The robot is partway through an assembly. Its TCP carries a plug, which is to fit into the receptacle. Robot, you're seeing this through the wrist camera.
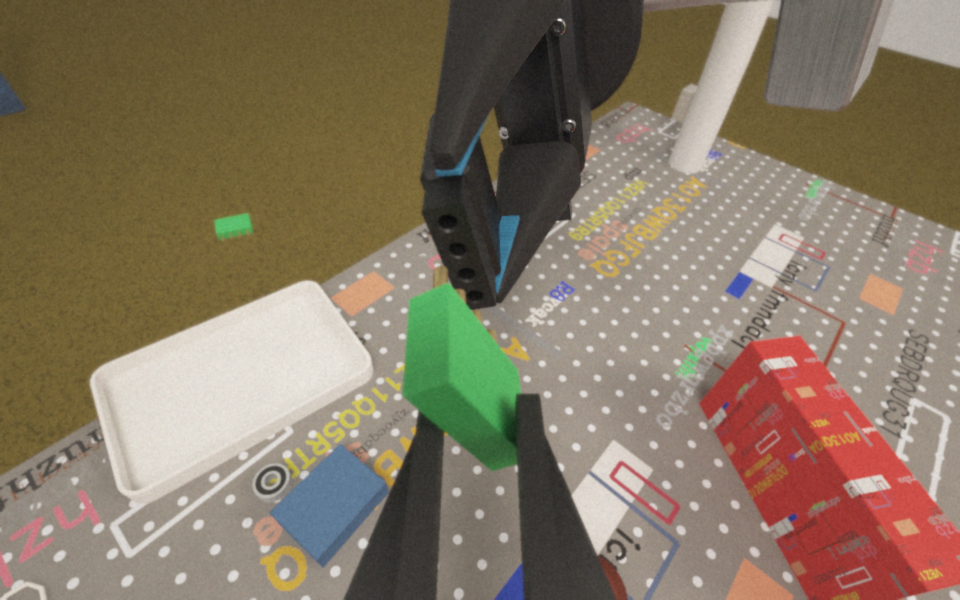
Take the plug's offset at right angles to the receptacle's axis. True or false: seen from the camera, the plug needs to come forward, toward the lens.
True
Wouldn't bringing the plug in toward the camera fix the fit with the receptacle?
Yes
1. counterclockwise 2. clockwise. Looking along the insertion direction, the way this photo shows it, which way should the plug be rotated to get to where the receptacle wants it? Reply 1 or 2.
2
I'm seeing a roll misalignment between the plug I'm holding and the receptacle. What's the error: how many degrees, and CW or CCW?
14° CCW
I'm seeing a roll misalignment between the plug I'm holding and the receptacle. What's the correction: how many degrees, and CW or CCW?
14° CW
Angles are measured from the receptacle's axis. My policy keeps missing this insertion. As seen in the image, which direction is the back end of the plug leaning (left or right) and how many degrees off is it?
Right, 3 degrees
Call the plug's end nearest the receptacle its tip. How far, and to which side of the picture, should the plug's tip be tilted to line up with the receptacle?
3° to the right
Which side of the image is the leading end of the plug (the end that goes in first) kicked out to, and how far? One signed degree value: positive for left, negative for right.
3°
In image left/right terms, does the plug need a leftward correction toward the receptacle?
Yes
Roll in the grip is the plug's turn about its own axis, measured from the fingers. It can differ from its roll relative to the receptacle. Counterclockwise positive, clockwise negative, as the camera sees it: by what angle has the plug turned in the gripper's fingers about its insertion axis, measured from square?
28°
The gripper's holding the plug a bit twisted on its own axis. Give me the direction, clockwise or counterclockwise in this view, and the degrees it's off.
Counterclockwise, 28°
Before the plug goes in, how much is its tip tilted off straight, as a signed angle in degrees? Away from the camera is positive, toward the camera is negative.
+3°
